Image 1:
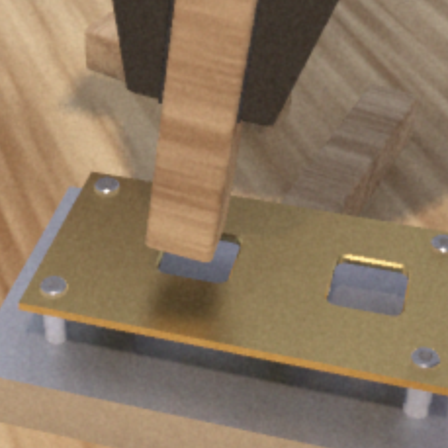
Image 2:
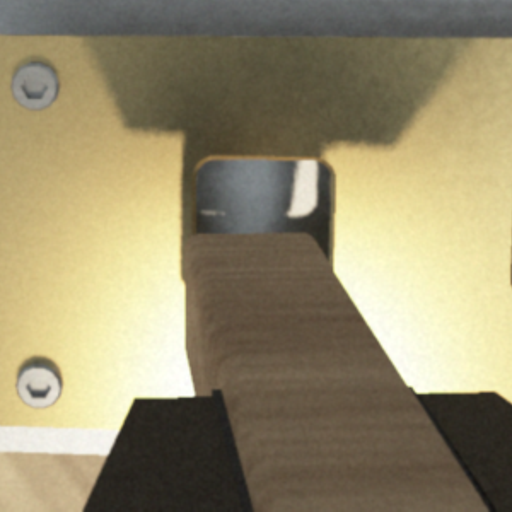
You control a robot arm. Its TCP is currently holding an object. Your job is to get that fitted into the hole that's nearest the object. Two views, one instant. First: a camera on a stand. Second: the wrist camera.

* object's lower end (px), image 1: (185, 232)
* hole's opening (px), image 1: (199, 253)
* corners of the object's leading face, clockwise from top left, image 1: (162, 202), (227, 220), (210, 264), (143, 245)
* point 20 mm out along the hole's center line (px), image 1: (201, 176)
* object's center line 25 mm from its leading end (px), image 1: (200, 134)
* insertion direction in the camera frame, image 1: [0.01, 0.78, 0.62]
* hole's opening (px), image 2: (263, 226)
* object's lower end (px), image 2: (249, 296)
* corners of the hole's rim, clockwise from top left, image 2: (196, 159), (332, 161), (329, 292), (195, 289)
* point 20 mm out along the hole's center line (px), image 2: (270, 279)
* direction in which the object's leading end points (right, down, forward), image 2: [-0.03, -0.18, 0.98]
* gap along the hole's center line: 9.3 mm
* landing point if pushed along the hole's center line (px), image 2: (247, 270)
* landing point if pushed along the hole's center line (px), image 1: (185, 267)
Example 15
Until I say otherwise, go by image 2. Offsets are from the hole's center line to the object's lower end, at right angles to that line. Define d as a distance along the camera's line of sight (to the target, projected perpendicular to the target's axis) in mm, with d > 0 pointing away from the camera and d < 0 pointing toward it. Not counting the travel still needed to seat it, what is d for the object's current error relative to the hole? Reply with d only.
4.9
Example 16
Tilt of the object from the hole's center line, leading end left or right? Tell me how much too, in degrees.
left, 6 degrees
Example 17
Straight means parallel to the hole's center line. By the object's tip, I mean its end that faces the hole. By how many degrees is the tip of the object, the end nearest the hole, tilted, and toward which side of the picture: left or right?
6° to the left
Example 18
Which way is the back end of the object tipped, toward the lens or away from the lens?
Away from the lens
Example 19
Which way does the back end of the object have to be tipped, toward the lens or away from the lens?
Toward the lens
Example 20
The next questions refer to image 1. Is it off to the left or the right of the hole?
left
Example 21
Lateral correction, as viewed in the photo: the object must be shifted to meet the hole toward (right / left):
Right
